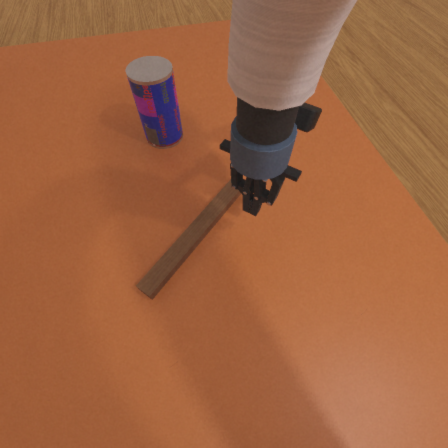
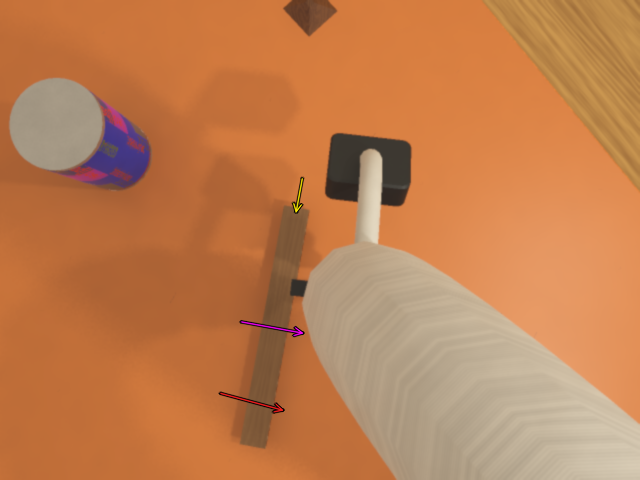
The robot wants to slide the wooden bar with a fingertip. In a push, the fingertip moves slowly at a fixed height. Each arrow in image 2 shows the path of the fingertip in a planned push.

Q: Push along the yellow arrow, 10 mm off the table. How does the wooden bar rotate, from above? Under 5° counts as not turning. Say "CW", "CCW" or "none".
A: none
